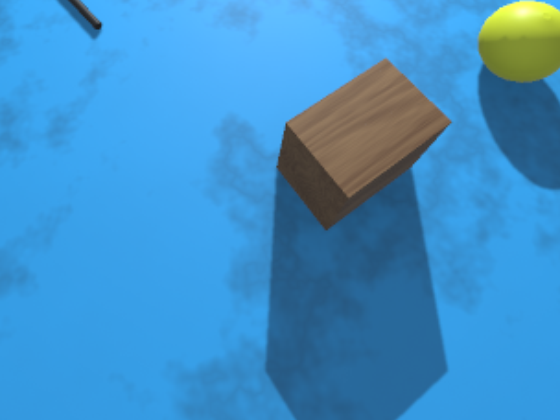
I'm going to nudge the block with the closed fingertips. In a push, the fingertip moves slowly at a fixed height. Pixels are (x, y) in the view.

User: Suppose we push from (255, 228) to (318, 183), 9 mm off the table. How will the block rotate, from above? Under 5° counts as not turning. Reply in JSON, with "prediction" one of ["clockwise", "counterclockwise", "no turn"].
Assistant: {"prediction": "no turn"}
